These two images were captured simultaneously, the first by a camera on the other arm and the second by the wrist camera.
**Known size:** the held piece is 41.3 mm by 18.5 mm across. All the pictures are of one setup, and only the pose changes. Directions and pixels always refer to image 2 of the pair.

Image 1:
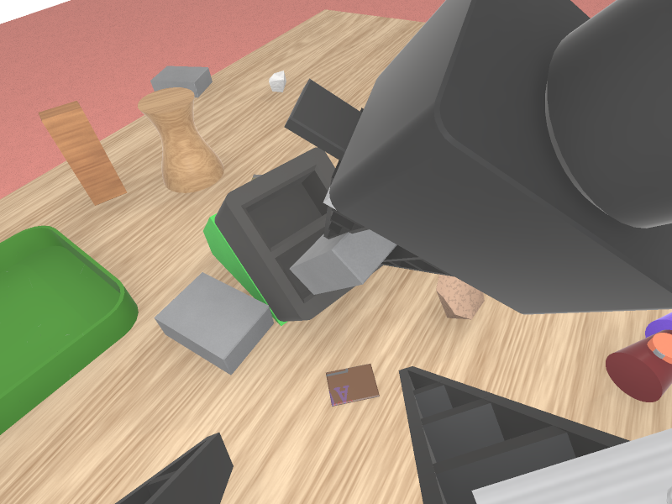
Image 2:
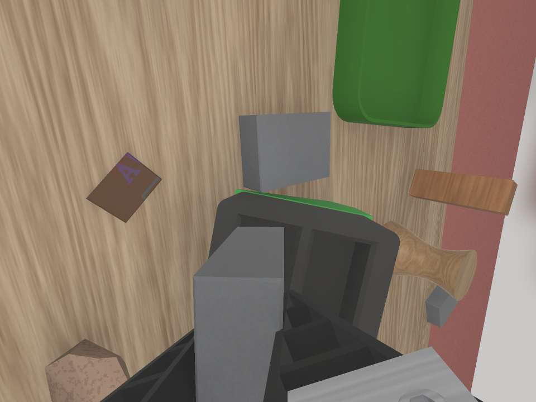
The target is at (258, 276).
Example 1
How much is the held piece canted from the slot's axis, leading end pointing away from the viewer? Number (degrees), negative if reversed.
0

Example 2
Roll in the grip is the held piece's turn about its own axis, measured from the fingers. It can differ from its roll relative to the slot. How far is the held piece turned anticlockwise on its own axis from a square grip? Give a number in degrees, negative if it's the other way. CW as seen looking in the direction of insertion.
-21

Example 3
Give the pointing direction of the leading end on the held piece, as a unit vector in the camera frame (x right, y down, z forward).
[0.06, -0.09, 0.99]

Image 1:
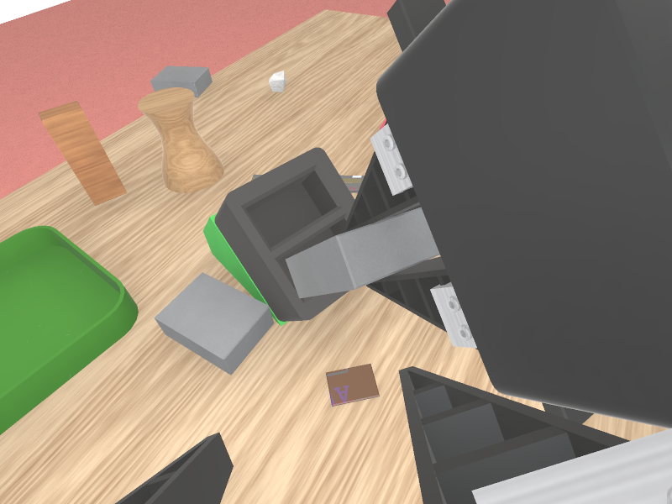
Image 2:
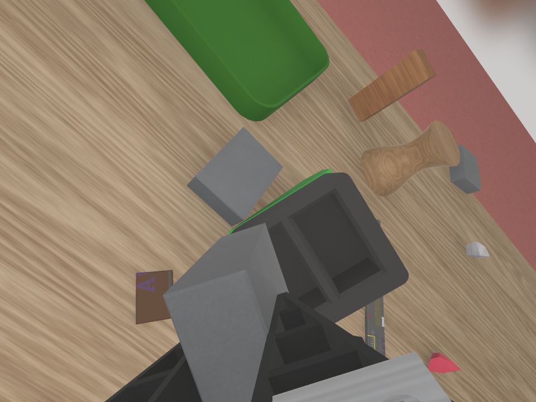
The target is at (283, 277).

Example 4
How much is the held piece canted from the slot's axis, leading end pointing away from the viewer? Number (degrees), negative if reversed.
-1

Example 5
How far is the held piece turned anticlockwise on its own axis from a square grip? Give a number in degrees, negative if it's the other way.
-2

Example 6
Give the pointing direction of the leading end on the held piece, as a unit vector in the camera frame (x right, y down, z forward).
[0.06, -0.09, 0.99]

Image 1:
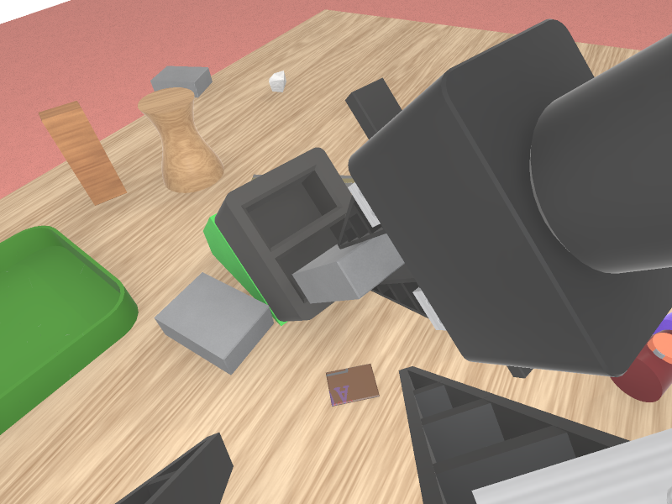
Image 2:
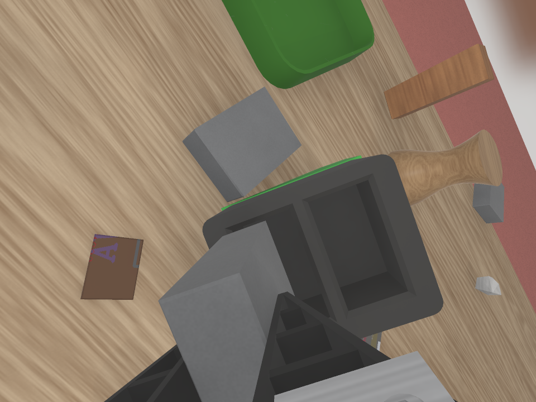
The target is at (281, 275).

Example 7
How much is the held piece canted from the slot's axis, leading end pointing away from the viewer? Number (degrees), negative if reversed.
-2

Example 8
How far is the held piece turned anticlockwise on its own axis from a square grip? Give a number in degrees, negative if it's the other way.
0

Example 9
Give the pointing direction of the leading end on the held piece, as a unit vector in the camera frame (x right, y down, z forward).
[0.09, -0.12, 0.99]

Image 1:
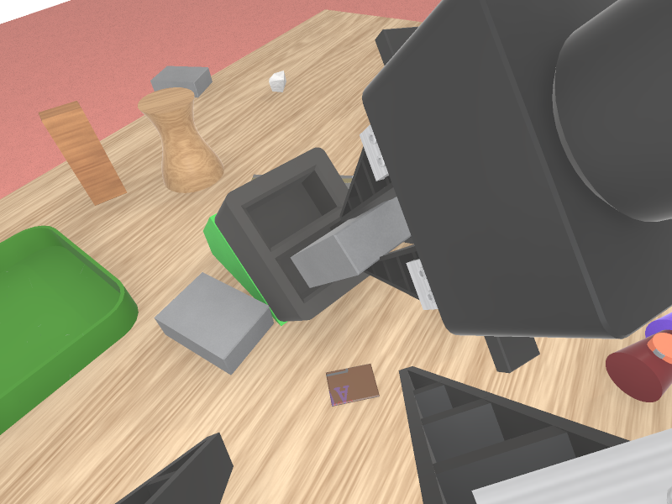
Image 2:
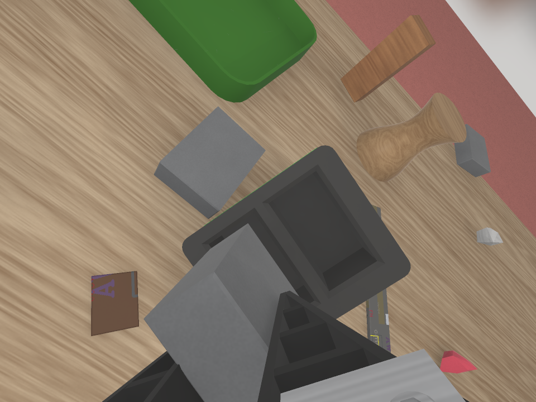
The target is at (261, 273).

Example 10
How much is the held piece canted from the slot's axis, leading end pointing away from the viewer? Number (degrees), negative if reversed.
0

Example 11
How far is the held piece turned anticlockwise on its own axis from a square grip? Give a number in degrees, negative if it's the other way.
14

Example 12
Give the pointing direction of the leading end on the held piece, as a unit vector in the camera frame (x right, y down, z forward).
[0.06, -0.10, 0.99]

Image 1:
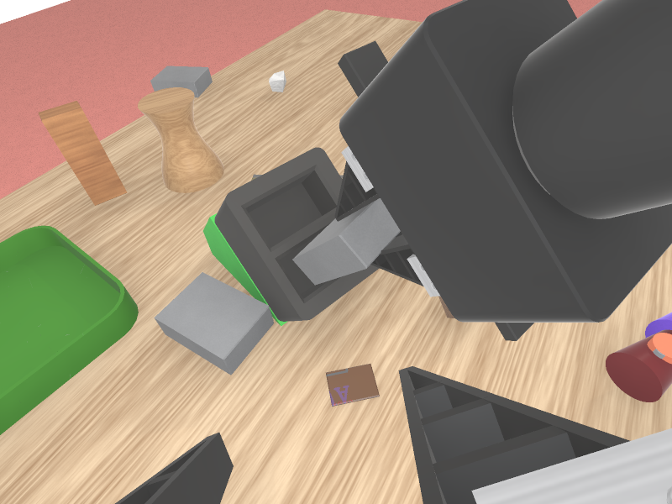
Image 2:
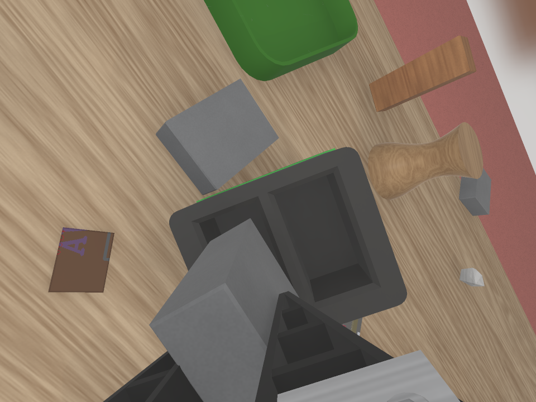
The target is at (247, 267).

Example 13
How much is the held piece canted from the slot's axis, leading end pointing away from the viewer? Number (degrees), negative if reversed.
-3

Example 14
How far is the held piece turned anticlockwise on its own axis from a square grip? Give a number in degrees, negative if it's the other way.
10

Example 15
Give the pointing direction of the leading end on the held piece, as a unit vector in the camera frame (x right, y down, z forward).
[0.03, -0.17, 0.99]

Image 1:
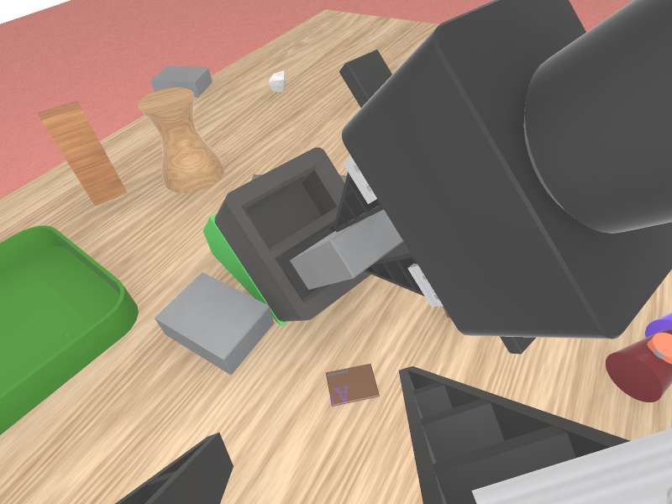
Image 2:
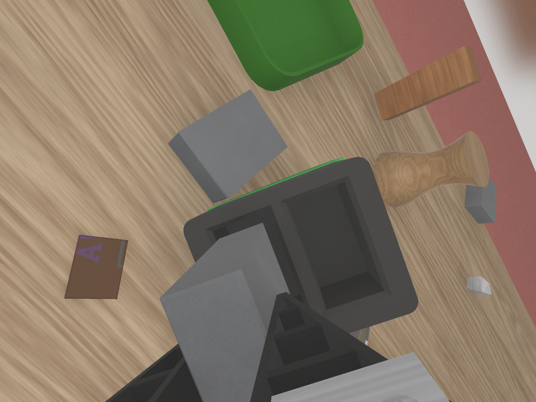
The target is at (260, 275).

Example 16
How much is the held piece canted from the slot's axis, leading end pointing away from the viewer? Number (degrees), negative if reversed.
0

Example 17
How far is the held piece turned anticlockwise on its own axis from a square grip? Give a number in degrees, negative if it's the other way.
0

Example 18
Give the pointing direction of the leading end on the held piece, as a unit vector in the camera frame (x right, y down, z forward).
[0.06, -0.09, 0.99]
